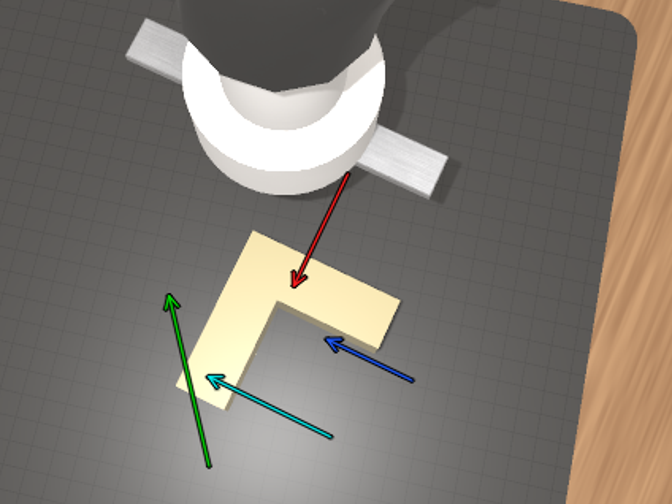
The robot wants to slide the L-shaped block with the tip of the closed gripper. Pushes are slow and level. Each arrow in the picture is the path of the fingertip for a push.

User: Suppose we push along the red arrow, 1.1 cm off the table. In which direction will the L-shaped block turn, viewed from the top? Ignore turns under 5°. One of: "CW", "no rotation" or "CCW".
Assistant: no rotation
